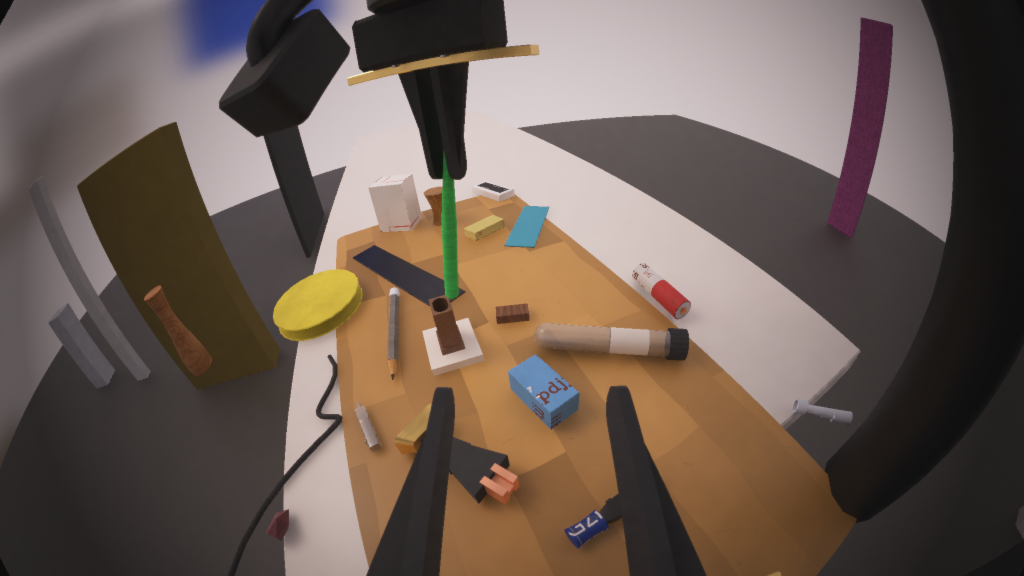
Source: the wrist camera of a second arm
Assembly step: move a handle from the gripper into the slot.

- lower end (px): [452, 295]
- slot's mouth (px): [440, 304]
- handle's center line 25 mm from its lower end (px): [450, 268]
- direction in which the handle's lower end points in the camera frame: [-0.06, 0.82, 0.57]
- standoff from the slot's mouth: 6.0 mm
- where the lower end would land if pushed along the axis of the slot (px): [453, 301]
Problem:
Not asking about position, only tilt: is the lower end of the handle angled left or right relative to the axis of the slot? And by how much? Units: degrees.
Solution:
9° left
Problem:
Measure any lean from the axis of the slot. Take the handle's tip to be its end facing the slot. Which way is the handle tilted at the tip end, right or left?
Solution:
Left
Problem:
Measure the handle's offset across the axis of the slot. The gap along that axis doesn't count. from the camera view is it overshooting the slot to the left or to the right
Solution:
to the right
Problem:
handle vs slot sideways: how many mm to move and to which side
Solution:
11.0 mm, left
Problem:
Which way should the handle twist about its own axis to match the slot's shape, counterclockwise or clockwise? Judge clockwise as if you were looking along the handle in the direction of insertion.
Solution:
counterclockwise
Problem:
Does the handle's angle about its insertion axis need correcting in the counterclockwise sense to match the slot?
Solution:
Yes.
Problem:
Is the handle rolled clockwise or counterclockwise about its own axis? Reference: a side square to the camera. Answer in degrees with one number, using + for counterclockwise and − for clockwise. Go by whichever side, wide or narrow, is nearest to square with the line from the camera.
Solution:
-5
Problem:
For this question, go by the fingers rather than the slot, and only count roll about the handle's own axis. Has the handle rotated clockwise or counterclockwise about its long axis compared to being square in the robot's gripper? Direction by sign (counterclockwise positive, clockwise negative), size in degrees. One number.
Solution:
+26
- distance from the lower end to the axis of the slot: 11.0 mm
